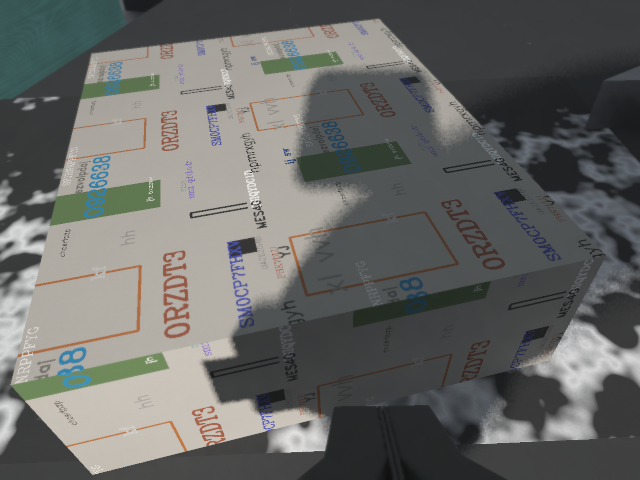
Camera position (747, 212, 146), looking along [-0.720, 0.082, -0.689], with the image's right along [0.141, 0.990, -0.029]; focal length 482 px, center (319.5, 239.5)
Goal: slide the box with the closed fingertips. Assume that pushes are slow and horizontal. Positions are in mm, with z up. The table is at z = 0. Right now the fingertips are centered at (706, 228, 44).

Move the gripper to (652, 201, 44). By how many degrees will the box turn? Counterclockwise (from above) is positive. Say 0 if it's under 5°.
-9
